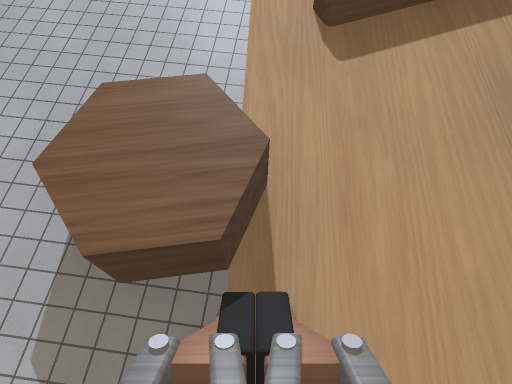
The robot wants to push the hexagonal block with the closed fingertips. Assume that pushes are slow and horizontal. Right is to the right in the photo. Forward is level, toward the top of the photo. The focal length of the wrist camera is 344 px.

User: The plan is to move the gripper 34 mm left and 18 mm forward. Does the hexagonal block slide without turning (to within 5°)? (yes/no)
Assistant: no

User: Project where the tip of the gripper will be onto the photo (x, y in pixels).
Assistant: (149, 256)

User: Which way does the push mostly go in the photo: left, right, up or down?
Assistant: left

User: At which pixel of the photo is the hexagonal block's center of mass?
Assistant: (164, 175)
